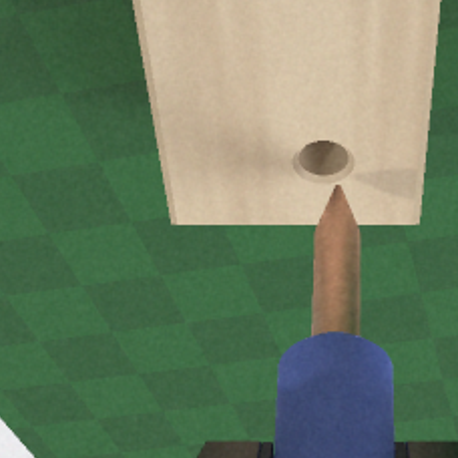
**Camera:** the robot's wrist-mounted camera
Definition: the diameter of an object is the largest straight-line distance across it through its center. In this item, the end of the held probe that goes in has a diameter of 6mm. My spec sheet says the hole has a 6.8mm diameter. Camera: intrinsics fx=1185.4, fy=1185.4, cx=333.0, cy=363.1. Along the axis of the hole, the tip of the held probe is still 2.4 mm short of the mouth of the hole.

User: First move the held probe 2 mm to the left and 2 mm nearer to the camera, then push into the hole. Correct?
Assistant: Not yet. Tilt the held probe's back end 5° further from the camera, pivoting on its leading end. Then make that move, and slide it straight in.
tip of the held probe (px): (338, 186)
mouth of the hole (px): (323, 162)
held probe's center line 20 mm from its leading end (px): (336, 296)
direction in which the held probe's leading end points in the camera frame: [0.01, -0.78, 0.63]
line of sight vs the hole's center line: 47°
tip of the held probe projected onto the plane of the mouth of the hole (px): (338, 173)
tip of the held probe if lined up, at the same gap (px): (323, 176)
